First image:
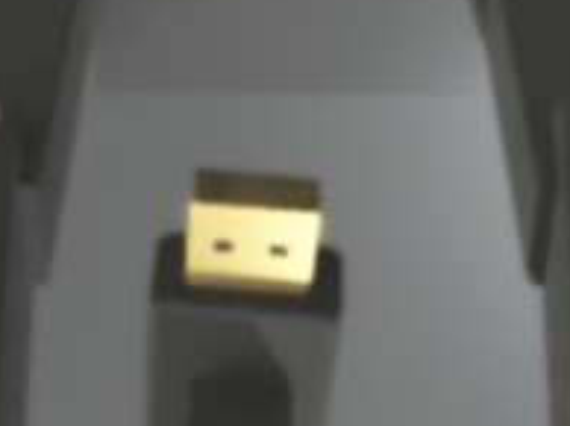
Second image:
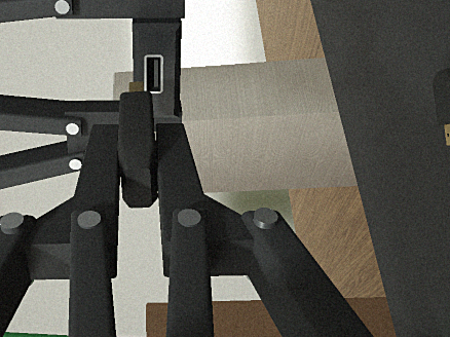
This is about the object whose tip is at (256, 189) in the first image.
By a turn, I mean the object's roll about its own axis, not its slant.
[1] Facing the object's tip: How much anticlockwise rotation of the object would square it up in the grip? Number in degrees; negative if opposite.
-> 2

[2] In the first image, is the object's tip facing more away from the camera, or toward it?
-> toward
